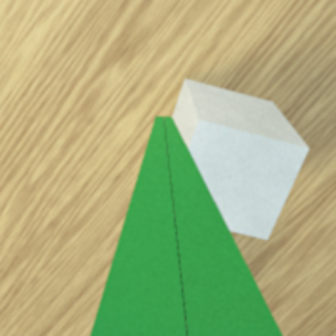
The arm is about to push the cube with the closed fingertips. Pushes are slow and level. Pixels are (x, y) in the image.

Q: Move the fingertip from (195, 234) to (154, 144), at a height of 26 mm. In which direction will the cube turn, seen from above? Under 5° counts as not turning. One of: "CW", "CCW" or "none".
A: CW

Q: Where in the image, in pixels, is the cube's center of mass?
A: (223, 153)

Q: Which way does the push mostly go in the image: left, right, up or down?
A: up
